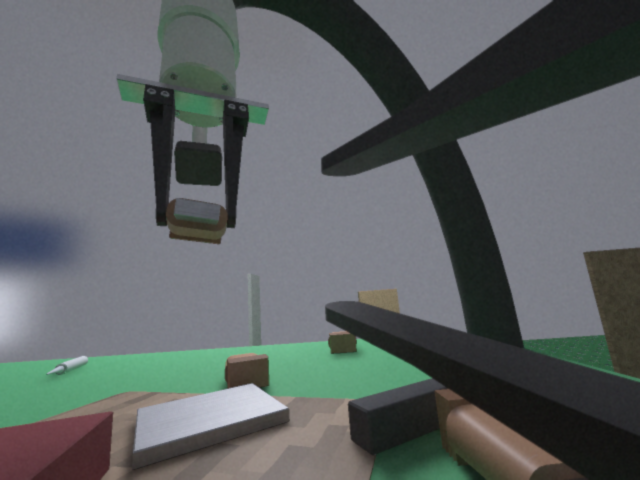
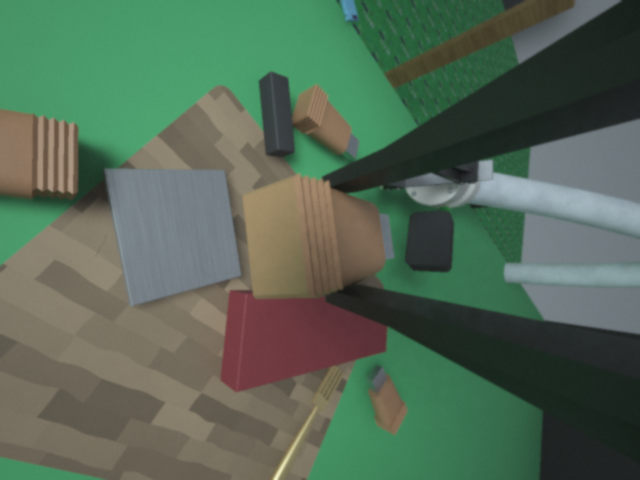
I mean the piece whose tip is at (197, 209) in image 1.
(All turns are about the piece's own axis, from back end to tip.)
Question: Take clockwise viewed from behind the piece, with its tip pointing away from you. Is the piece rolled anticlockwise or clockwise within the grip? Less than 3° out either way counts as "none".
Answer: anticlockwise

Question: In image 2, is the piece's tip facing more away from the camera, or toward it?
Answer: away

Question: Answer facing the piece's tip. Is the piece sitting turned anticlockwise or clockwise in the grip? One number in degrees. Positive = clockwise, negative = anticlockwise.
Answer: 7

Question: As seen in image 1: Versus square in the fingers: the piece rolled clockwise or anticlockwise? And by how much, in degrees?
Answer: 7° clockwise

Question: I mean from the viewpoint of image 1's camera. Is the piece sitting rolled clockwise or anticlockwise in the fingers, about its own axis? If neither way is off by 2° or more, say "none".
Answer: clockwise
